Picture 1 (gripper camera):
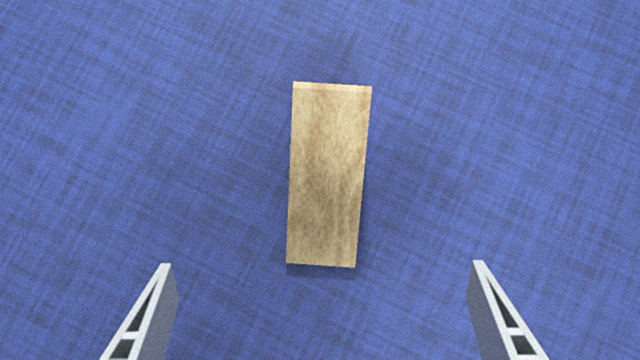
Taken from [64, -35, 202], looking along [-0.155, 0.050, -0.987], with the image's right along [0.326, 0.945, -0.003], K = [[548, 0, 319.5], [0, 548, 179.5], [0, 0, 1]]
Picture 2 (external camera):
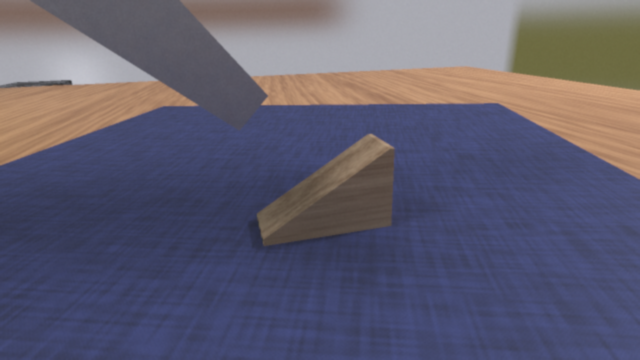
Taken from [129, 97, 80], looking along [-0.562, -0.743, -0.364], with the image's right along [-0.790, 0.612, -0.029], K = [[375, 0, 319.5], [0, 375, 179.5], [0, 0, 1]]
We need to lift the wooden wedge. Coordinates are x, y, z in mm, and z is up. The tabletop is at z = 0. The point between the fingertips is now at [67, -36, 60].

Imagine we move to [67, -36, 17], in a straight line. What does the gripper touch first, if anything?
Nothing

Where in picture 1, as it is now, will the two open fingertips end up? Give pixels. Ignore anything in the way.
[208, 279] and [435, 276]

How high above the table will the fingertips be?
17 mm

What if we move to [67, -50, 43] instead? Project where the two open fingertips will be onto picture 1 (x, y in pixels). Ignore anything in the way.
[144, 296] and [408, 293]
